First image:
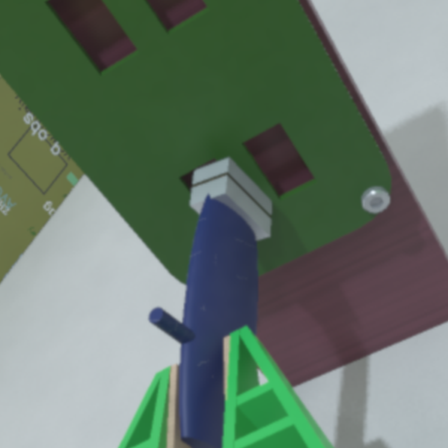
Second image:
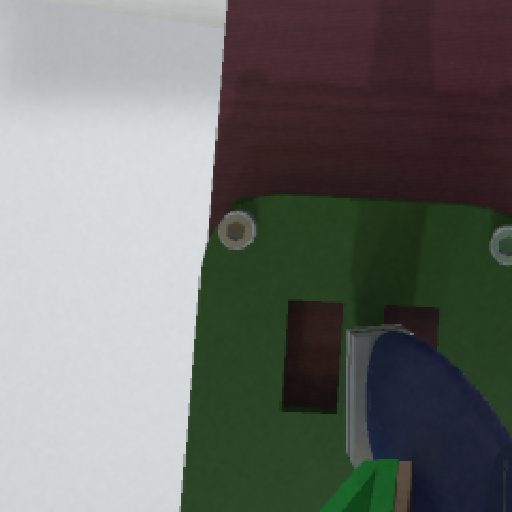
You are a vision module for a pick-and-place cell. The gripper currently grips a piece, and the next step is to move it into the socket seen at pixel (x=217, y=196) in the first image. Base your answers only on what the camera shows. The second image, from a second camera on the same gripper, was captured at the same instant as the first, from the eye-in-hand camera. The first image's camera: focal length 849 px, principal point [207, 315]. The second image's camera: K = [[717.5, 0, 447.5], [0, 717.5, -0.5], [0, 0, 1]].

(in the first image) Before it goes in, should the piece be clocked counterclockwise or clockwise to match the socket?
clockwise
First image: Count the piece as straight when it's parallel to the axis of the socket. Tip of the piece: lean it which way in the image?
Left
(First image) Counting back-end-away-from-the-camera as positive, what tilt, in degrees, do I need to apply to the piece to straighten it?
-17 degrees
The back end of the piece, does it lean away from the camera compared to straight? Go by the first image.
Yes
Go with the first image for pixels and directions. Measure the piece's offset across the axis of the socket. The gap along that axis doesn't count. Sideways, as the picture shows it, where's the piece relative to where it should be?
Too far right
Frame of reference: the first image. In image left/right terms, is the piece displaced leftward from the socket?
No
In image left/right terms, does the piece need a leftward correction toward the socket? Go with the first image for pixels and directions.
Yes
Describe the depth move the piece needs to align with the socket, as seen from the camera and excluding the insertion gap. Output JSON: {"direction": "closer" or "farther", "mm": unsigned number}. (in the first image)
{"direction": "farther", "mm": 4.3}
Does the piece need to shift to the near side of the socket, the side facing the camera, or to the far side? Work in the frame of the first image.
far
